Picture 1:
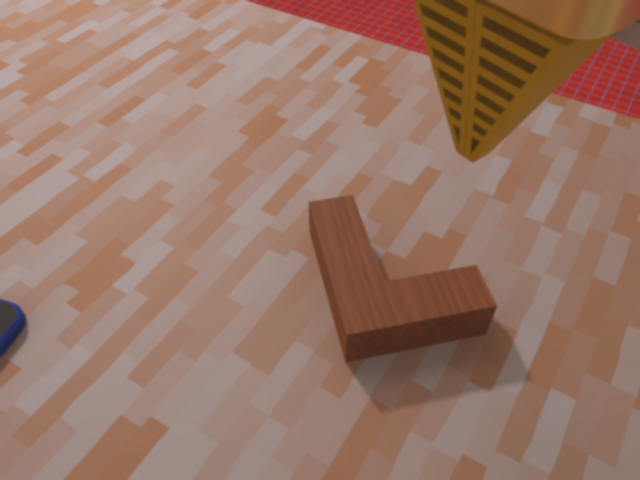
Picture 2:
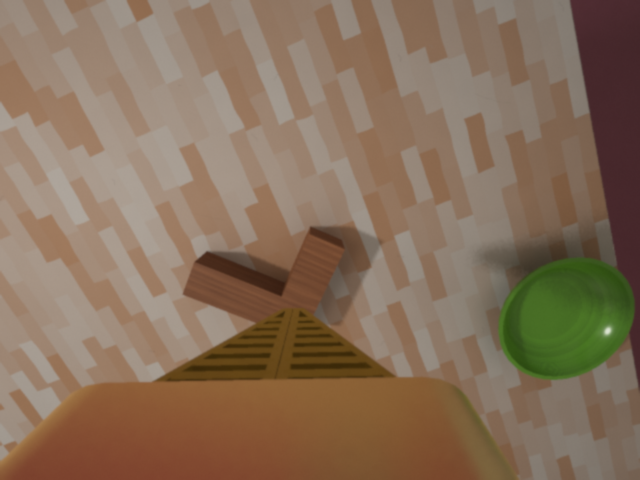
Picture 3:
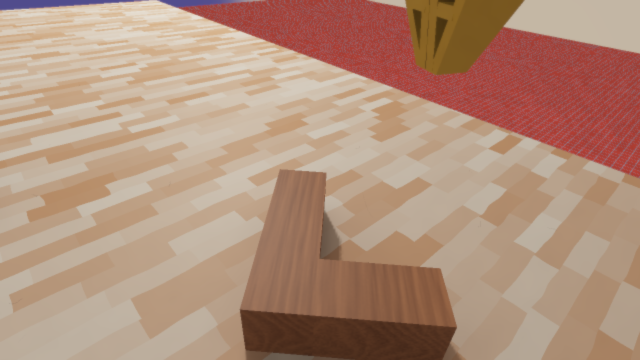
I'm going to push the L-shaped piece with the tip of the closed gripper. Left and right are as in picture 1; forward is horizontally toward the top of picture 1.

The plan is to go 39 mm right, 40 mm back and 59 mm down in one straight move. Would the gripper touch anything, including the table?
No
